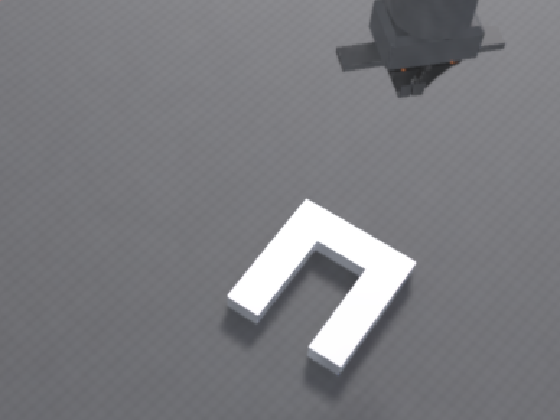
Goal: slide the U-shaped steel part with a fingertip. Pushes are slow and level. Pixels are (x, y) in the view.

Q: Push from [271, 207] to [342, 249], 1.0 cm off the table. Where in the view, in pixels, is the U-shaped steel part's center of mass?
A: [326, 277]

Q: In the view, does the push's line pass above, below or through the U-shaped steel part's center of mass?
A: Above it

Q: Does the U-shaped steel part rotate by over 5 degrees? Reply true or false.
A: true
